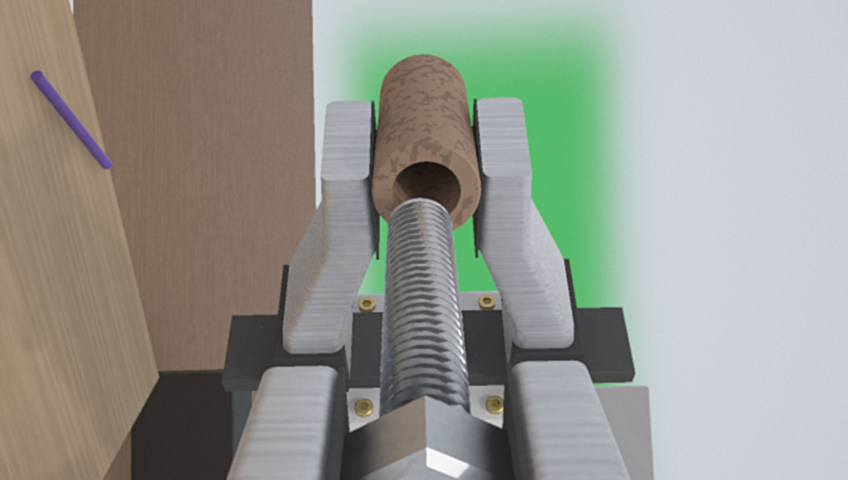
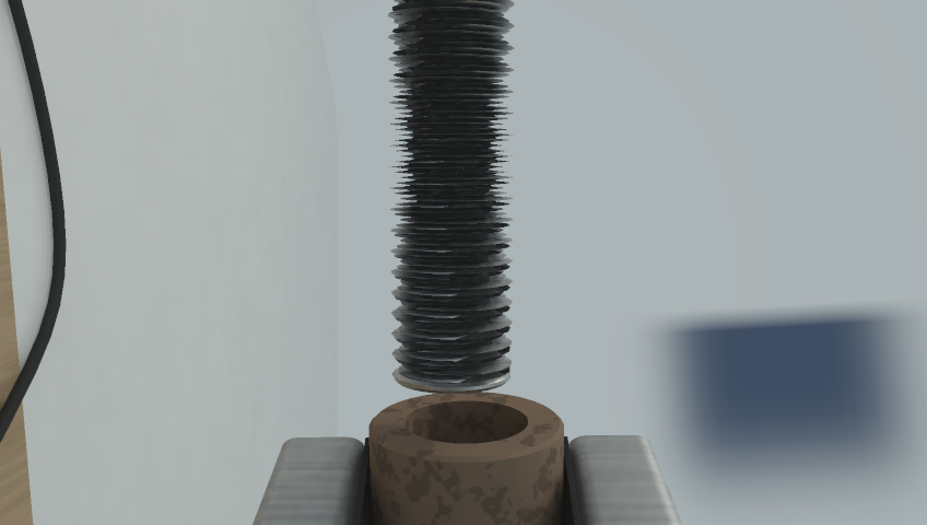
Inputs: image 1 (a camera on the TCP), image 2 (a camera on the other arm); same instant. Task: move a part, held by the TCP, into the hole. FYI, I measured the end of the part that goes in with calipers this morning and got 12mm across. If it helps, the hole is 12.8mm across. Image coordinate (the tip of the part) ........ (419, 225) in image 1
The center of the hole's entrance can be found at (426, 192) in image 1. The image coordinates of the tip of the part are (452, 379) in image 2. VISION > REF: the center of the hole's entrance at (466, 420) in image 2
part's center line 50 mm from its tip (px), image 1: (424, 407)
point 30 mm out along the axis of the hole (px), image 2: (464, 128)
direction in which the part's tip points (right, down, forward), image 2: [0.00, 0.99, 0.12]
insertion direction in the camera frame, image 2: [0.01, 0.98, 0.17]
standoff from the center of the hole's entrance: 5.7 mm
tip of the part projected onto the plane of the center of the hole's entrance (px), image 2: (452, 433)
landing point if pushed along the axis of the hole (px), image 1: (419, 209)
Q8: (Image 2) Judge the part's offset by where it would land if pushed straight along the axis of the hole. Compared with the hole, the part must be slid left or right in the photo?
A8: Right
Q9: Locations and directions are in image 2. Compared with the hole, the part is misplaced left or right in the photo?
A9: Left
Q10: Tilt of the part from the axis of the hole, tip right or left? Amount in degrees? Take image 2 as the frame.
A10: 0°
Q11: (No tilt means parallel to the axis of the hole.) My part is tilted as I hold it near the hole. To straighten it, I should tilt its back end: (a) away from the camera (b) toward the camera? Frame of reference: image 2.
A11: b
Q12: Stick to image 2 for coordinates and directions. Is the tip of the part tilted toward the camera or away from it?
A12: toward
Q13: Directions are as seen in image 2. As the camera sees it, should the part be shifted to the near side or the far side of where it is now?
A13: the far side
